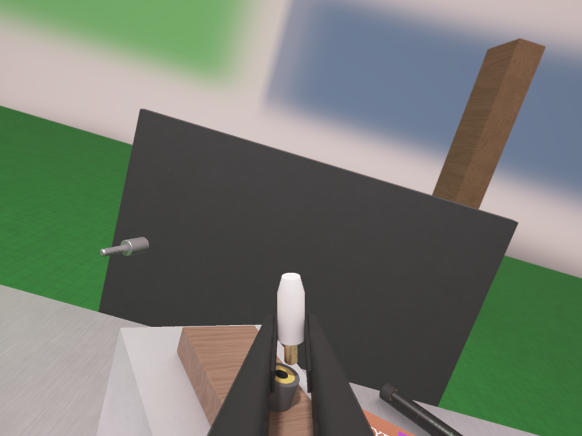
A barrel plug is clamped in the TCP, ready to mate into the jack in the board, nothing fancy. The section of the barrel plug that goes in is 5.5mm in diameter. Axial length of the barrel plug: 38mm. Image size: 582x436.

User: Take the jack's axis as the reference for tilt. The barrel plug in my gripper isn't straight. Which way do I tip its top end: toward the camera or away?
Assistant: Away from the camera.
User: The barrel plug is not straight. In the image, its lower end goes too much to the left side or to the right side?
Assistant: right
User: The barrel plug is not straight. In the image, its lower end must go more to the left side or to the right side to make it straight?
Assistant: left
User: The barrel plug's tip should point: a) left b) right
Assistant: a
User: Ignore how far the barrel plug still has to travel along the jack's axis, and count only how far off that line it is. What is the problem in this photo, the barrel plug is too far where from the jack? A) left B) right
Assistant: B
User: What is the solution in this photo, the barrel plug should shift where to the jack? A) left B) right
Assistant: A
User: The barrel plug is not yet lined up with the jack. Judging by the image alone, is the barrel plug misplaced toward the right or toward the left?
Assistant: Toward the right
